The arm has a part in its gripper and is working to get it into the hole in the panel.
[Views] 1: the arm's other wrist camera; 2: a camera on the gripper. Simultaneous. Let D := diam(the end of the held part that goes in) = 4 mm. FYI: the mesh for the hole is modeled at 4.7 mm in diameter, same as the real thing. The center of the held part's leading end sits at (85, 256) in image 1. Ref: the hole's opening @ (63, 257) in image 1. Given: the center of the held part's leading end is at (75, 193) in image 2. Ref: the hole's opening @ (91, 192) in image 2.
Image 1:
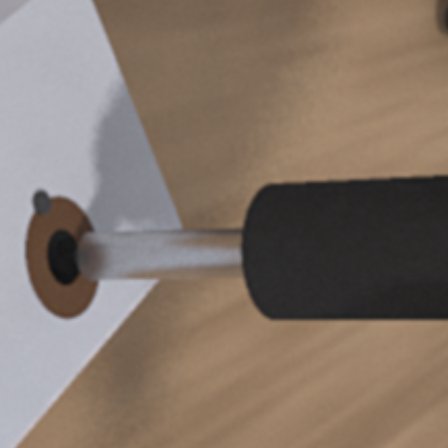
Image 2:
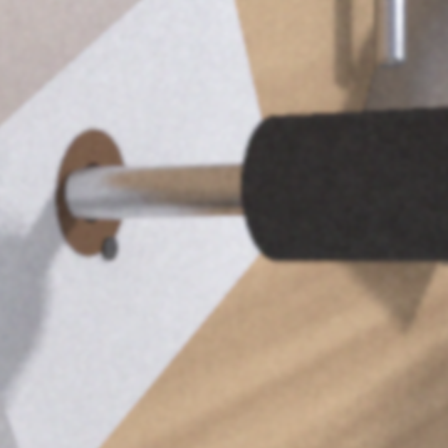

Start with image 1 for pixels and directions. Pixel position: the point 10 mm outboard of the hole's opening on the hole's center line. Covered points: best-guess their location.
(165, 245)
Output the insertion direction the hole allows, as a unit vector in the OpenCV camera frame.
[-0.84, 0.07, 0.53]
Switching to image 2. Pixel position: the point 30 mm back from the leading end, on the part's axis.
(428, 184)
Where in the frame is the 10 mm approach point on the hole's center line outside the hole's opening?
(200, 199)
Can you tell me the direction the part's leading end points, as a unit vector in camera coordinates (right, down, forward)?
[-0.85, 0.00, 0.52]
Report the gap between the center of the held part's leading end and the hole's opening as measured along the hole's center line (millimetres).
0.3 mm
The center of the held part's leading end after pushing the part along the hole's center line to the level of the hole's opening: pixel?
(72, 193)
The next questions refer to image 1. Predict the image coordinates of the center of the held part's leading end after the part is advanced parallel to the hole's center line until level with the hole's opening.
(82, 256)
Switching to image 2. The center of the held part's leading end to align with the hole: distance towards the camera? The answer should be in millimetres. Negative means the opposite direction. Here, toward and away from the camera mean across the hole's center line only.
-2.6
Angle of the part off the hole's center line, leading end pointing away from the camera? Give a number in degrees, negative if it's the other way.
1
